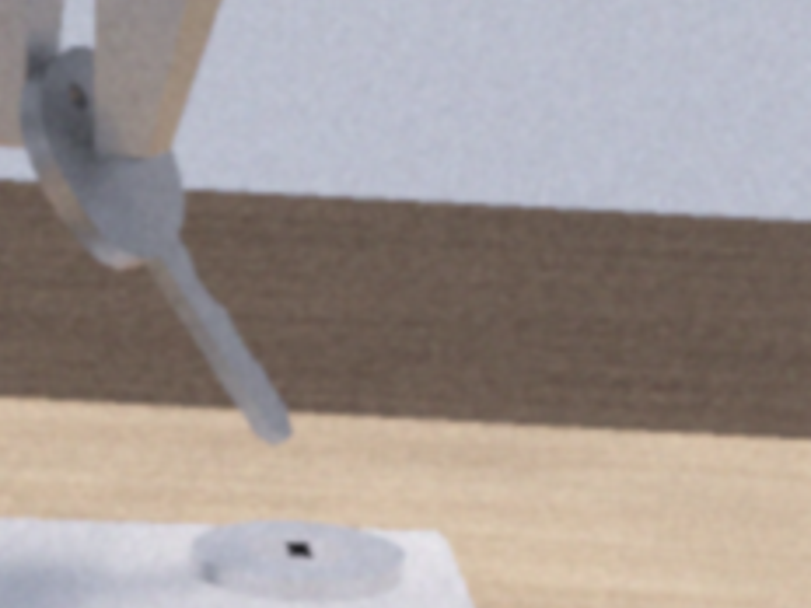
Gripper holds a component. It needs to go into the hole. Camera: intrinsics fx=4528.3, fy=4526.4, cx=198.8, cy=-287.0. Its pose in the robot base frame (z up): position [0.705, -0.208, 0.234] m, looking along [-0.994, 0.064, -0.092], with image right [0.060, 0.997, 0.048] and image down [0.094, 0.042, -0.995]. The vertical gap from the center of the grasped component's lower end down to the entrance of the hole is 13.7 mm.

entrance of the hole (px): [298, 550]
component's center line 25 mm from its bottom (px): [178, 274]
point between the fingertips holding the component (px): [72, 150]
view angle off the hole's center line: 74°
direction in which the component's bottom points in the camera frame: [0.53, 0.84, 0.13]
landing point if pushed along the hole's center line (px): [278, 546]

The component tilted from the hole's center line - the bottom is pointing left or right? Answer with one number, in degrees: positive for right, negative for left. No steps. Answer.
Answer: 34

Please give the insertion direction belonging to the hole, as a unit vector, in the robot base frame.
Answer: [0.00, 0.00, -1.00]

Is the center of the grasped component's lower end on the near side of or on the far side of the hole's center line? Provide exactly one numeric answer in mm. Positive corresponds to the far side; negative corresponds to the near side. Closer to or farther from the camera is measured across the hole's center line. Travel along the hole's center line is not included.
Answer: 1

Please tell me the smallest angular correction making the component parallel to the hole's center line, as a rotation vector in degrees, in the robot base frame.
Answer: [-35, -1, 0]

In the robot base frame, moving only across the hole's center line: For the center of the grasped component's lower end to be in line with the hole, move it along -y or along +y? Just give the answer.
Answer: +y

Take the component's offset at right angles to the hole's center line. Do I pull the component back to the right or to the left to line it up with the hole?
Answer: right

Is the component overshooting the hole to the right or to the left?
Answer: left

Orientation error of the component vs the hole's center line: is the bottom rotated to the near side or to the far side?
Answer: far side

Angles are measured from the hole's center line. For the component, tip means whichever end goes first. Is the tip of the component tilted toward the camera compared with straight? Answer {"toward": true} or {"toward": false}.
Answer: {"toward": false}

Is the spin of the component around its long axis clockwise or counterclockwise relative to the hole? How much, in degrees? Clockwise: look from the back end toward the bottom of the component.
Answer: Can't tell exactly from this view: probably between 41° clockwise and 11° clockwise. A closer look or another angle would help.
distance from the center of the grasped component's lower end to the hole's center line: 3 mm
